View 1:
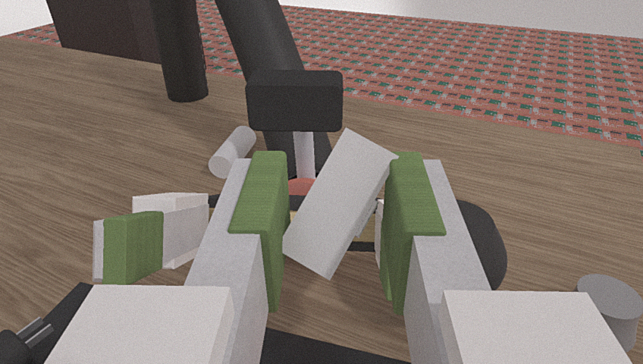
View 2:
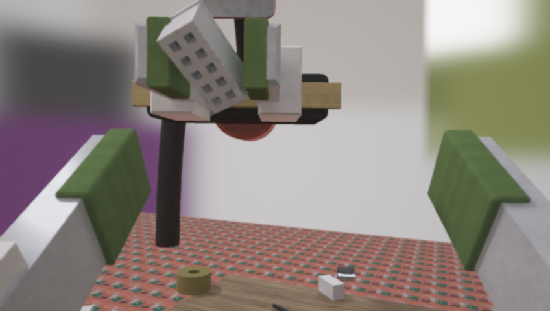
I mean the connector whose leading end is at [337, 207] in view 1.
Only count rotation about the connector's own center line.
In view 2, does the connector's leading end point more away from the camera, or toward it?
toward
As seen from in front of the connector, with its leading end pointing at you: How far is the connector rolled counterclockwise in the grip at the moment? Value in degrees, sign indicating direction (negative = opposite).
29
